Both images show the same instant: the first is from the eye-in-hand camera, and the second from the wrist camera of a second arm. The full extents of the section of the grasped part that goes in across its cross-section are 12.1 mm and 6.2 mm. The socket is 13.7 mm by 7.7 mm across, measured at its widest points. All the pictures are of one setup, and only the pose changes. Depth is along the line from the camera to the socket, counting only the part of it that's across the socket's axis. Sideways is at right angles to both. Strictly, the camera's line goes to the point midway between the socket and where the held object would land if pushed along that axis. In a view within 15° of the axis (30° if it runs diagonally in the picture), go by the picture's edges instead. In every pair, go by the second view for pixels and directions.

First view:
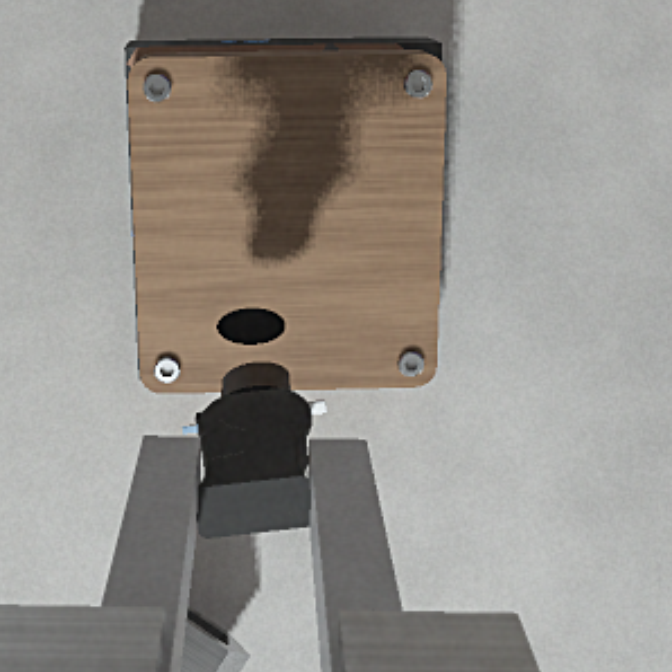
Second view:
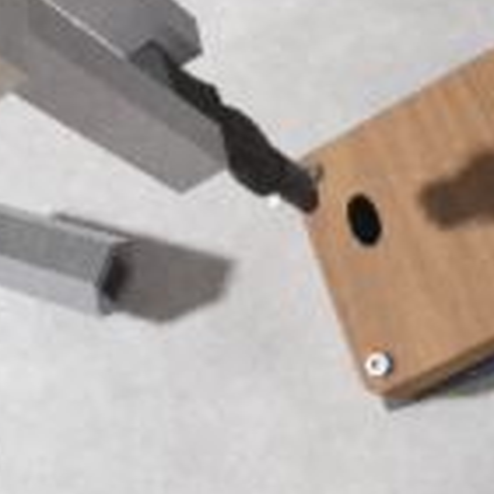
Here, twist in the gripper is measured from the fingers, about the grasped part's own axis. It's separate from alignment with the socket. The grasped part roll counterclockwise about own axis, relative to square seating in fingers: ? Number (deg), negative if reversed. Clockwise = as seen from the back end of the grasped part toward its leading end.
8
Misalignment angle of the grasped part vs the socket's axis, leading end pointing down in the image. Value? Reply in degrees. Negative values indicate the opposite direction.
1
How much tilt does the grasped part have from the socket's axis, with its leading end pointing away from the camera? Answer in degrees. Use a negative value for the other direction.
-2
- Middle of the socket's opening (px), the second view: (363, 220)
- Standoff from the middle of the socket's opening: 24.4 mm

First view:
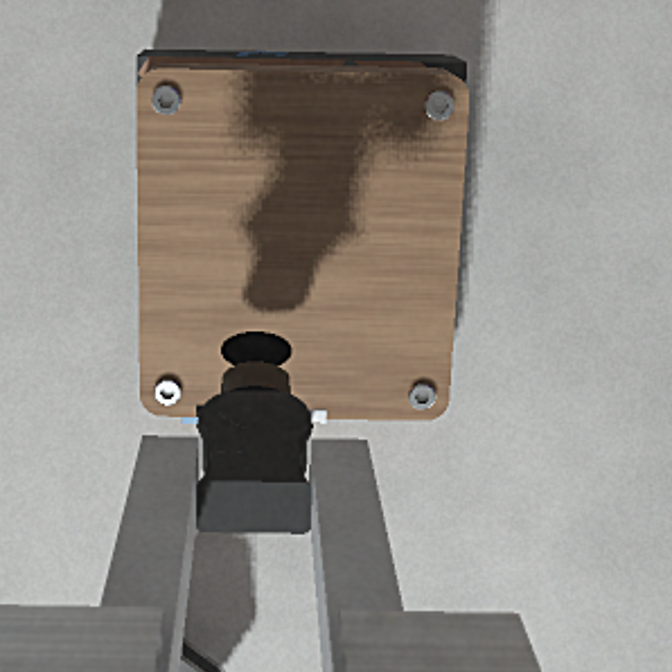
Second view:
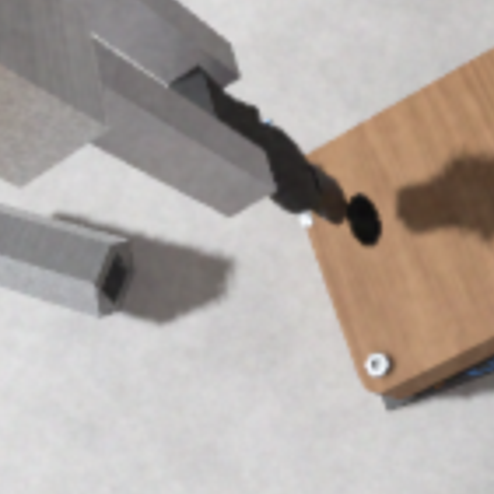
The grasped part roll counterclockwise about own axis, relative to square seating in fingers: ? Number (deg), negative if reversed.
0
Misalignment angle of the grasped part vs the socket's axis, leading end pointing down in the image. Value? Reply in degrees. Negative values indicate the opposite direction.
0
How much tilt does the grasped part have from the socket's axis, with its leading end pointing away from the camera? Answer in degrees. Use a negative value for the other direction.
0
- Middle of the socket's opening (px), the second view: (363, 220)
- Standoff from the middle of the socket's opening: 14.6 mm
